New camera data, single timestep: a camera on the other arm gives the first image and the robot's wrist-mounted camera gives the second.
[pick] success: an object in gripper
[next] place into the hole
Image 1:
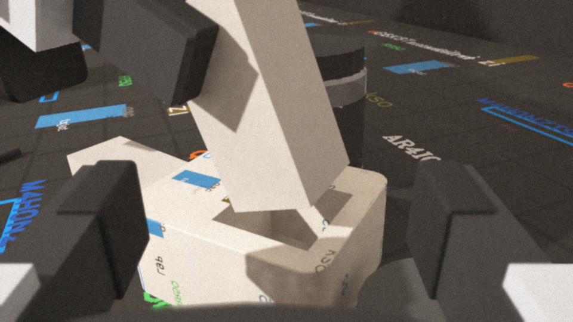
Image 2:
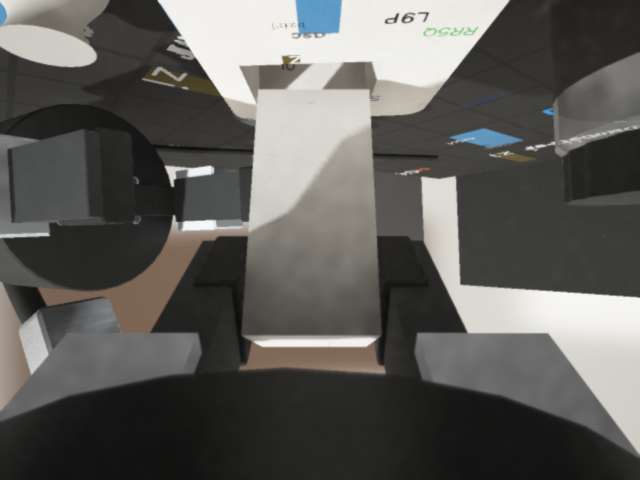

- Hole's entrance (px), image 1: [284, 206]
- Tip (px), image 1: [293, 187]
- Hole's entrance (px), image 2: [312, 90]
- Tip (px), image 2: [314, 123]
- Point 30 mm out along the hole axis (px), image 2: [316, 186]
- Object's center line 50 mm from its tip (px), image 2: [313, 273]
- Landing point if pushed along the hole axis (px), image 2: [313, 95]
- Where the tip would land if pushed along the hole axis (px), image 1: [294, 208]
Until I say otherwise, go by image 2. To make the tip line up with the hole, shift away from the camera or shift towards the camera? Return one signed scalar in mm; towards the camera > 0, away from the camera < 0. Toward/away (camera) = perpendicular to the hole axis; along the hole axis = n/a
3.8
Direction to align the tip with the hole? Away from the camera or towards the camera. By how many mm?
Towards, 3.8 mm
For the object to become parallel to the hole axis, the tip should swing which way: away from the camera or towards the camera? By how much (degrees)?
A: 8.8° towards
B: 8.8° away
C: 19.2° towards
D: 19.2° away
C
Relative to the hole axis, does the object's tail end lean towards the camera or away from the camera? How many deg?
Towards, 19.2°
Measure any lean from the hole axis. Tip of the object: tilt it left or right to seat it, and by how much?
Left by 2.2°
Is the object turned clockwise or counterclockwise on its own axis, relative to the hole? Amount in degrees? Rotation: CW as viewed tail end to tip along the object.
0.0°
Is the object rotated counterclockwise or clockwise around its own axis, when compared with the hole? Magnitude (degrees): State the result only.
0.0°
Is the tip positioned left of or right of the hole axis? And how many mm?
Right, 0.3 mm
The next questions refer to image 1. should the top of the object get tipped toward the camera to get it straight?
yes
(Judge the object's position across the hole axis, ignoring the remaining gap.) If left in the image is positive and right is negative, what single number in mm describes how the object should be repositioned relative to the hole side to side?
+3.4 mm
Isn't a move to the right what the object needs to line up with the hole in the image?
No
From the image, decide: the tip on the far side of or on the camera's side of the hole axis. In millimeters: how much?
Camera's side, 1.7 mm
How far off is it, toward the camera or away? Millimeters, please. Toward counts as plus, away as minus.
+1.7 mm
